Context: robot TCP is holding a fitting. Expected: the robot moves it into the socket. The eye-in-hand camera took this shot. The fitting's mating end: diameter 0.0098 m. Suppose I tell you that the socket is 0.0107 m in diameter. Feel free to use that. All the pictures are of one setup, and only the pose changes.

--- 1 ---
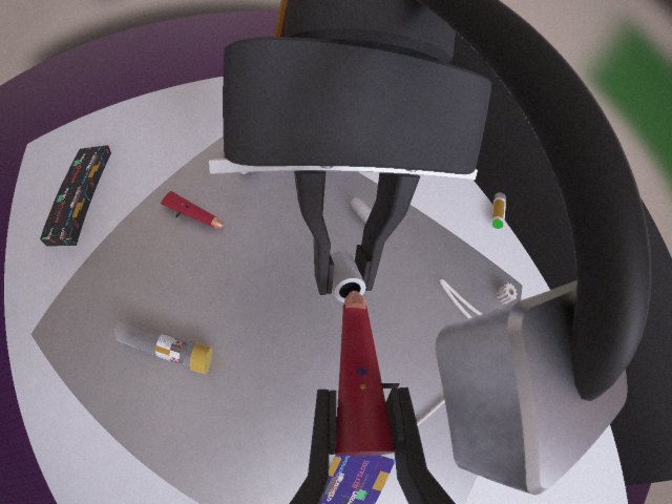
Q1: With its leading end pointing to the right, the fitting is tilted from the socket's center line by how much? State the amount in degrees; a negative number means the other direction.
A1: 12
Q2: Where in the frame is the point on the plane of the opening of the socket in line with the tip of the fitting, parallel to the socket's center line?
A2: (351, 287)

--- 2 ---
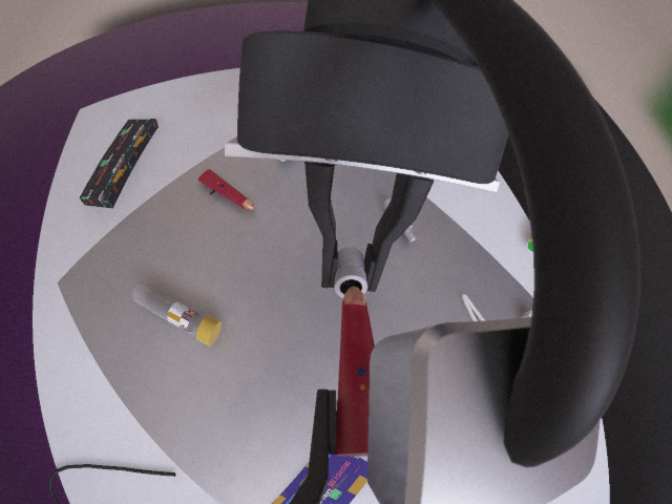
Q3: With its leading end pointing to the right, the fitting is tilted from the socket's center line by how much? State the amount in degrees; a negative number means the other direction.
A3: 0
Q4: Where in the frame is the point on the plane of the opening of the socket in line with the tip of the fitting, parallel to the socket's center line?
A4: (353, 283)

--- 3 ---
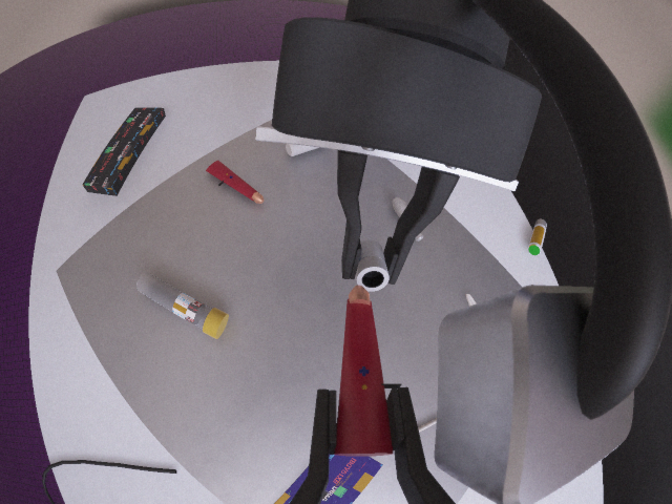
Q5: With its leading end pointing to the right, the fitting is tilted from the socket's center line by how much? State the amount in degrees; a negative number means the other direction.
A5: 2
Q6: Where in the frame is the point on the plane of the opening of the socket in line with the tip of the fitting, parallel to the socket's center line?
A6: (357, 278)

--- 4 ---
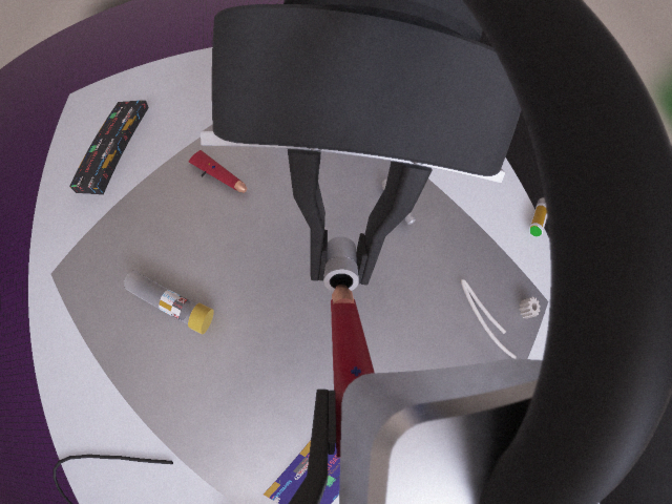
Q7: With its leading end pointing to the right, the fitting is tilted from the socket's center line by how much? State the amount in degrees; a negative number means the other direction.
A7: -6
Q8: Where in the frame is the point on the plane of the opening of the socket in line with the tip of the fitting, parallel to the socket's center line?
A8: (341, 285)

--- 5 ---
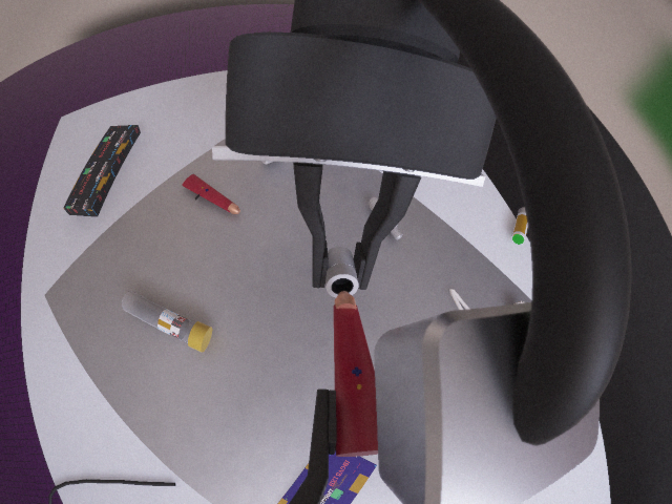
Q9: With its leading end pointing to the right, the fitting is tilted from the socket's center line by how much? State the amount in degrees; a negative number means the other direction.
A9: 0
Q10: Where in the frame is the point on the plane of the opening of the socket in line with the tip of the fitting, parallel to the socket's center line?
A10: (342, 286)

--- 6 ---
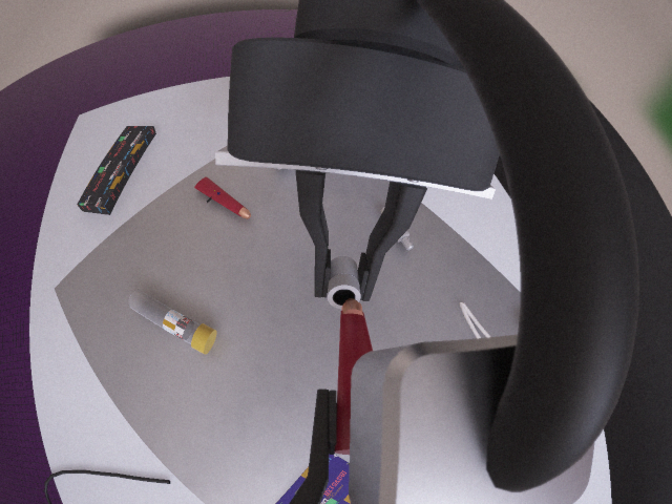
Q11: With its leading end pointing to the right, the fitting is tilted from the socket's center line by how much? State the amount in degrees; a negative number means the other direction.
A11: -1
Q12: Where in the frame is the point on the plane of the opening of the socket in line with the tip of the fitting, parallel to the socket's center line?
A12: (351, 301)

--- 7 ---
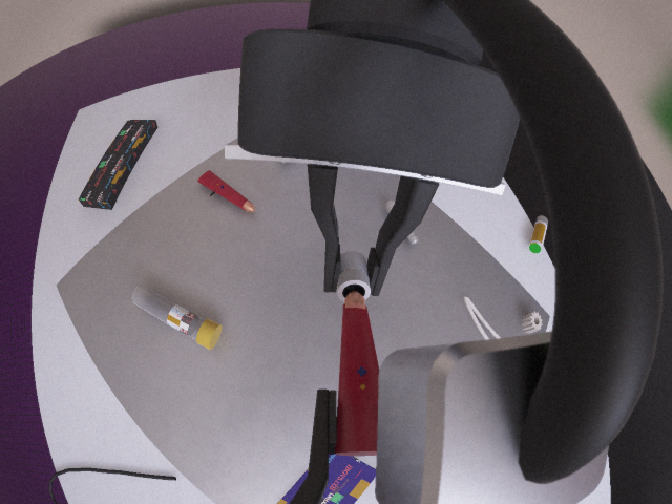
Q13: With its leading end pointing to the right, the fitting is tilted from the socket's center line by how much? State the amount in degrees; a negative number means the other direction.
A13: 0
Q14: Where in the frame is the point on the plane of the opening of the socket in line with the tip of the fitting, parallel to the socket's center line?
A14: (354, 292)

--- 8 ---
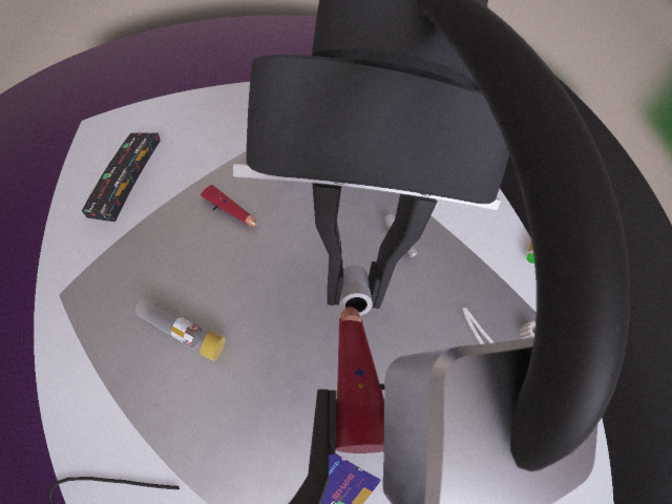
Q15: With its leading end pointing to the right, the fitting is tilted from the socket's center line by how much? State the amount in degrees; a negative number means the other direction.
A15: -2
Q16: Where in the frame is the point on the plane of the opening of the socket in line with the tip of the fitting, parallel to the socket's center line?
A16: (349, 308)
